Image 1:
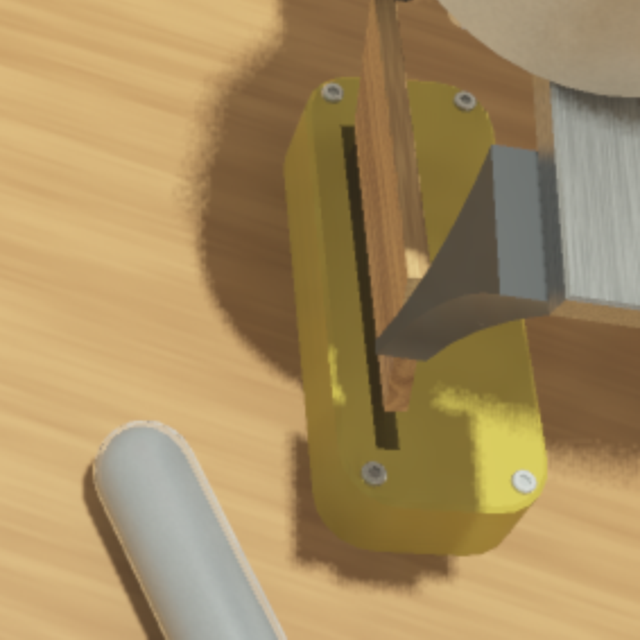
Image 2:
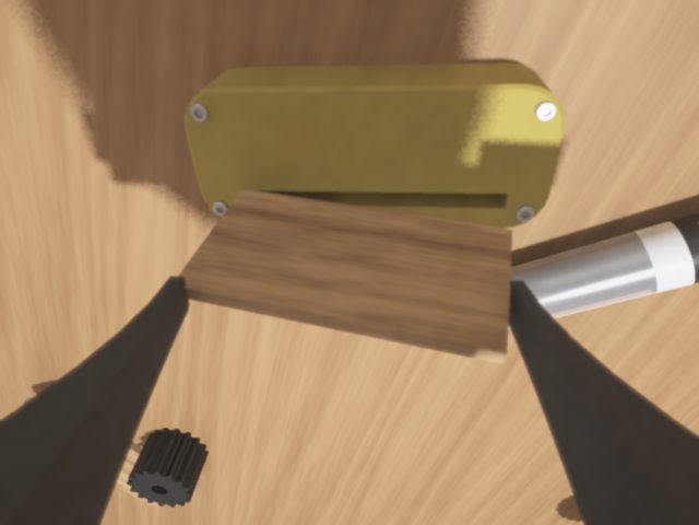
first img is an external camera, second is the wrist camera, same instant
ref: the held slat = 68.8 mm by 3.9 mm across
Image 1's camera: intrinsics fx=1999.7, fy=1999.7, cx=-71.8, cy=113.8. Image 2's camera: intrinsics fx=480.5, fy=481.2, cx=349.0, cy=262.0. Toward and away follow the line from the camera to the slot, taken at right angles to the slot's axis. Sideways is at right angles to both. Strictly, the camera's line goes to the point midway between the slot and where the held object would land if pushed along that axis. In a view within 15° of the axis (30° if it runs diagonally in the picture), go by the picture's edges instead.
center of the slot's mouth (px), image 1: x=368, y=279
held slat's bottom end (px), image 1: x=379, y=258
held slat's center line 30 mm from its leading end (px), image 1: x=396, y=145
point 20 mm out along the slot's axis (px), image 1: x=397, y=223
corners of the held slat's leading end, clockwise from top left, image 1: x=354, y=123, x=374, y=123, x=407, y=412, x=384, y=412
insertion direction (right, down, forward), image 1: [-0.07, 0.56, 0.82]
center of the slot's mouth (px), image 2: x=371, y=199
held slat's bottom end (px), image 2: x=369, y=213
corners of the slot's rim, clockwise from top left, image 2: x=243, y=190, x=507, y=193, x=505, y=208, x=245, y=204
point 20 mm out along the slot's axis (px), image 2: x=365, y=240
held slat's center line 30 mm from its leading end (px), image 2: x=335, y=300
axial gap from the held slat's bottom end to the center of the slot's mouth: 8 mm
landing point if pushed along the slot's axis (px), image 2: x=371, y=199
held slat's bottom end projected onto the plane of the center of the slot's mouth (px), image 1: x=368, y=278

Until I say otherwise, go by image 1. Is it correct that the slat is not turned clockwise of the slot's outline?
No

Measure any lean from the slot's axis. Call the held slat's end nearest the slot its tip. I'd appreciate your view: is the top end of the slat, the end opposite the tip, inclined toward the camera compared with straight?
No

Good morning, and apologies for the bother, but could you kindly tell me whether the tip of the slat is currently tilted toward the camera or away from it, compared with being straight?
Toward
